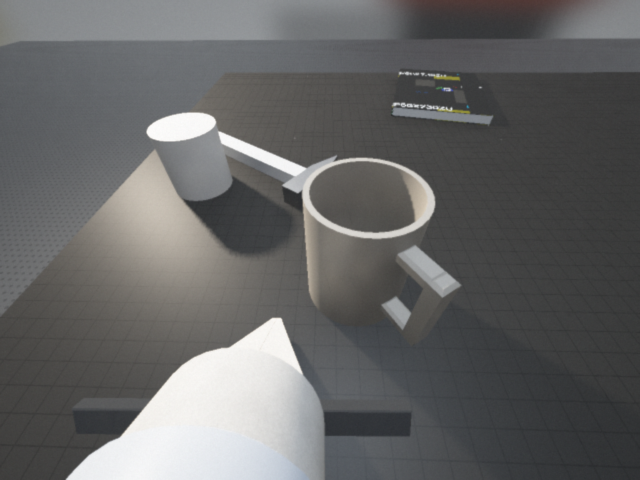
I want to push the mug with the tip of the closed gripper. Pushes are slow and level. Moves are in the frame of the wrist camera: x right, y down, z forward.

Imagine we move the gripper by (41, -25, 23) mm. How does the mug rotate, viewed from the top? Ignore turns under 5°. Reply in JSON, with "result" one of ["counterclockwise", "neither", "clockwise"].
{"result": "clockwise"}
